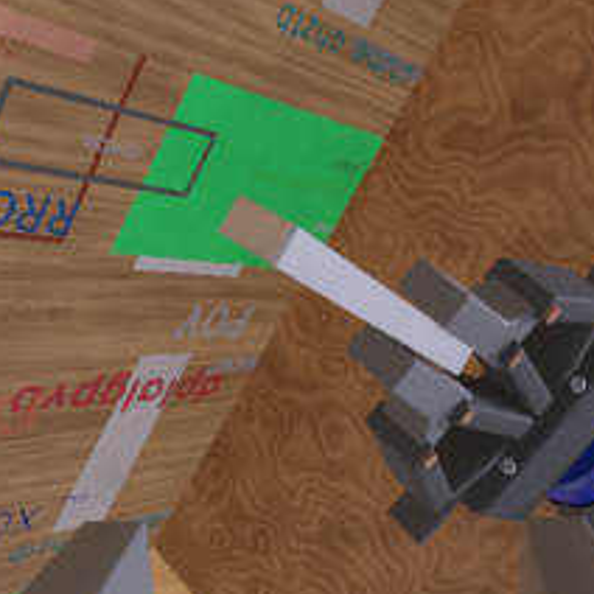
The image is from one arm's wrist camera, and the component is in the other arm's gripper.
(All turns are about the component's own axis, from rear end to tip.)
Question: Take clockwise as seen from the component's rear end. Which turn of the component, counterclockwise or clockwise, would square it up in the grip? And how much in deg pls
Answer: Counterclockwise, 9°
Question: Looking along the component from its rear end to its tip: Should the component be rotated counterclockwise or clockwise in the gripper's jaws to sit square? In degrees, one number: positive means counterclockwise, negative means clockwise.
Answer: 9
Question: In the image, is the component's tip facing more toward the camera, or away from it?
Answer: Toward
